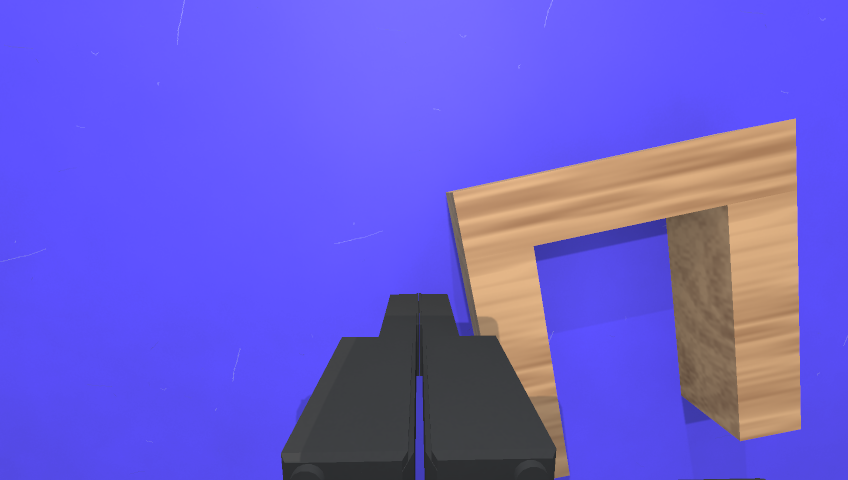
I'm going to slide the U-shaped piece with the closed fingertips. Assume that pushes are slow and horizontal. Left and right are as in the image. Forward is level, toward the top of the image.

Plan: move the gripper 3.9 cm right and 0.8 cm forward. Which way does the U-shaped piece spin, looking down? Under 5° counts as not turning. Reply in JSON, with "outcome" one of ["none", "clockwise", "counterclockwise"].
{"outcome": "none"}

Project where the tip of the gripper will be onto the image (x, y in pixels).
[504, 295]

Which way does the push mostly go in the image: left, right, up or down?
right

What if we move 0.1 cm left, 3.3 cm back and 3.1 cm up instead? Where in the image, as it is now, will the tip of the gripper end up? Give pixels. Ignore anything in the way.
[417, 430]

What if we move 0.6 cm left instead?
[405, 313]
